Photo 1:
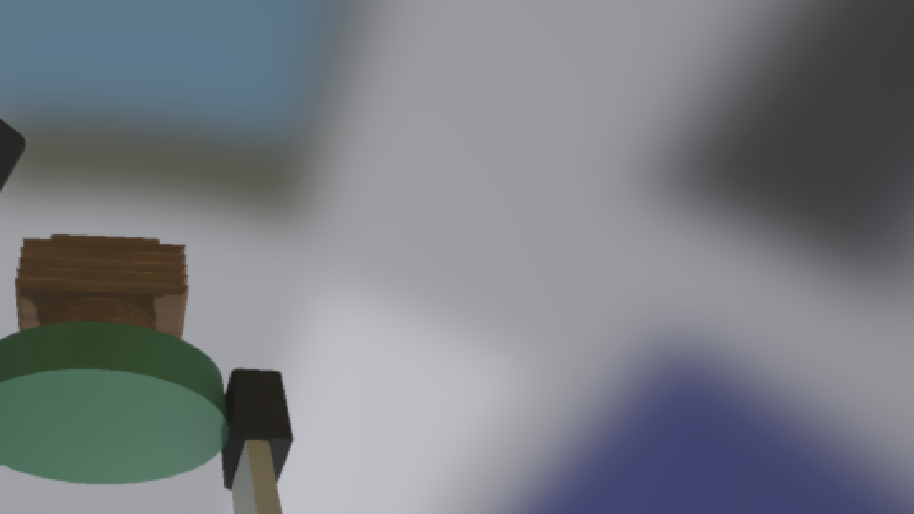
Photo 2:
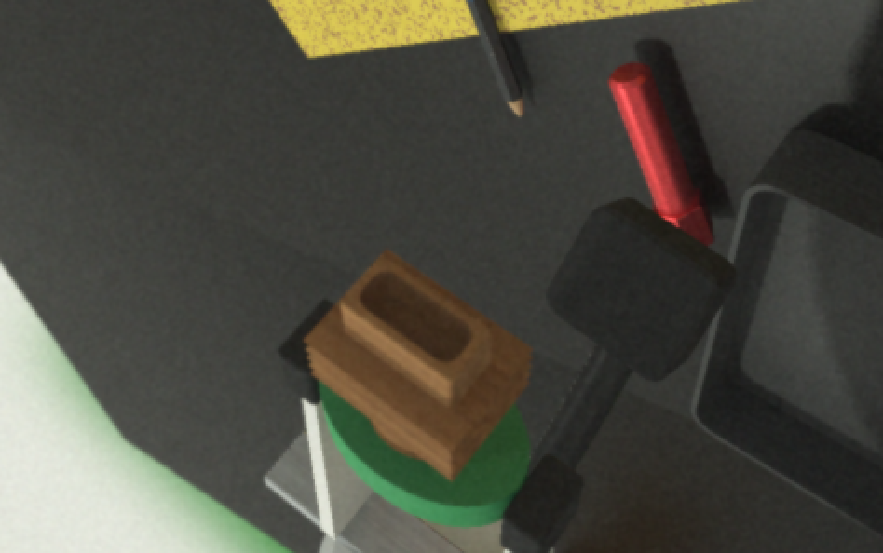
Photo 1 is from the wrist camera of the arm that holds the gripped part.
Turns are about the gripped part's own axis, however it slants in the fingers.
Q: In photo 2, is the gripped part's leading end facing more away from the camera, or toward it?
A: toward
